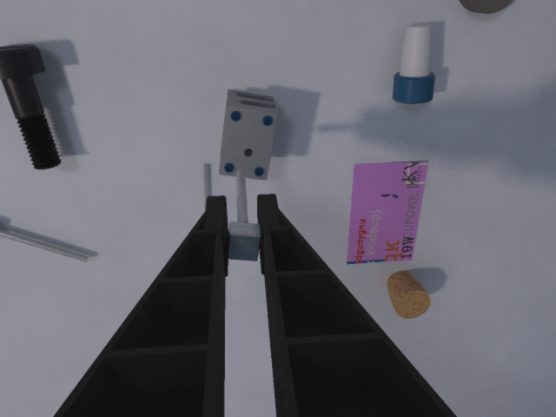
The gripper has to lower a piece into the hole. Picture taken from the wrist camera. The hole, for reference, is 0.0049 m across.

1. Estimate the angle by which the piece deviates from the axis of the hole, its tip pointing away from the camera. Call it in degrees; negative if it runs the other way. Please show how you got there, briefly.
Tip at [240, 173]
50 mm back along its center line: [242, 219]
If it were straight, that would be at [242, 219]
The difference has a component of 0.0 px nearer to the camera
At about 2.07 px/mm, that's 0.0 / 2.07 = 0.0 mm
Its tail end leans asin(0.0 / 50) = 0° that way
So: 0

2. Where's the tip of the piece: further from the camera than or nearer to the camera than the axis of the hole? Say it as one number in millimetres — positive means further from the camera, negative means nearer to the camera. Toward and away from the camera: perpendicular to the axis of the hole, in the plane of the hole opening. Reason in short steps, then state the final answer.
Tip at [240, 173], hole at [248, 152]
Gap along the axis ≈ 27.1 mm
Pushed straight in, it lands at [240, 154]
Its miss has a component of 1.4 px further from the camera
Scale that way ≈ 1.63 px/mm
Offset = 1.4 / 1.63 = 0.9 mm
So: 0.9

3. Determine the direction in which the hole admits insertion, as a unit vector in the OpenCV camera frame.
[-0.10, -0.48, 0.87]

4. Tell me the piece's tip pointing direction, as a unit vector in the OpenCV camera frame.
[-0.10, -0.48, 0.87]

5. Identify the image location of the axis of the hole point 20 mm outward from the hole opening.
[249, 165]
